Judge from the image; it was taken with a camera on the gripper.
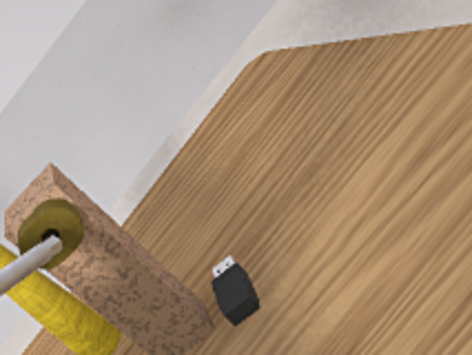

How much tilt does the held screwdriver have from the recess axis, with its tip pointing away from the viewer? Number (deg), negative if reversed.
10

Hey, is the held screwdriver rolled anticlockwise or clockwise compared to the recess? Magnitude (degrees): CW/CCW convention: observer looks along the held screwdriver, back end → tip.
Hard to tell from this view: probably between 27° clockwise and 4° anticlockwise. I'd look again from closer, or from another side.

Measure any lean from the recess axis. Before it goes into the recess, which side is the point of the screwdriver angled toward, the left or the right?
It's angled toward the right.

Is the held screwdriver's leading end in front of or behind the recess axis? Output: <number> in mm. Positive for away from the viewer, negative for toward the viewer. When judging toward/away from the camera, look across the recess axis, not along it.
-3

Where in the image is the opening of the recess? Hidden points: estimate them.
(51, 237)

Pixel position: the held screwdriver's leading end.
(55, 244)

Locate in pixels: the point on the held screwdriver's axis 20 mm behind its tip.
(31, 261)

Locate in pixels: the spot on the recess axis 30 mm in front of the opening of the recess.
(56, 272)

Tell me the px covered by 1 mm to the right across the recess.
2.4

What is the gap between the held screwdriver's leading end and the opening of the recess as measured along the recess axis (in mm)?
13

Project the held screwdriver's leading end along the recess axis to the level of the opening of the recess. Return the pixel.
(53, 230)
